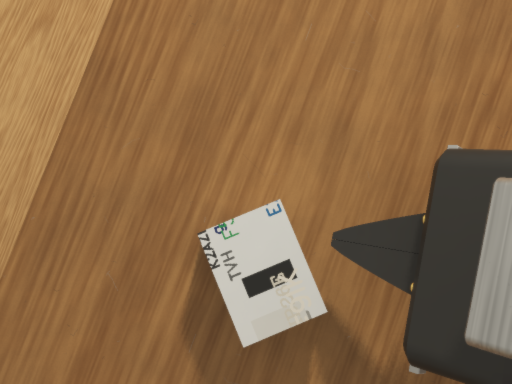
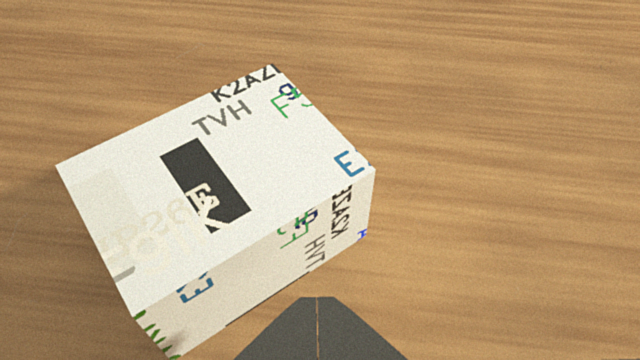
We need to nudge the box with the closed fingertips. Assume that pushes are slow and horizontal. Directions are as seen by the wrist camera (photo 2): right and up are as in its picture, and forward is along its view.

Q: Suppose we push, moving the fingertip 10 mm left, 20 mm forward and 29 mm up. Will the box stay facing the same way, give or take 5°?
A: No.

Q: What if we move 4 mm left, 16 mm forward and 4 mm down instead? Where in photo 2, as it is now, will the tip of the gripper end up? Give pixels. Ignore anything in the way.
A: (301, 314)

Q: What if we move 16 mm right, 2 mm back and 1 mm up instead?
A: (384, 312)

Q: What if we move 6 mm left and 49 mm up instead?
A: (291, 115)

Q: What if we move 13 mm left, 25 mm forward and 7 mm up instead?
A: (273, 269)

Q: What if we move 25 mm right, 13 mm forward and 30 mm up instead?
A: (408, 190)
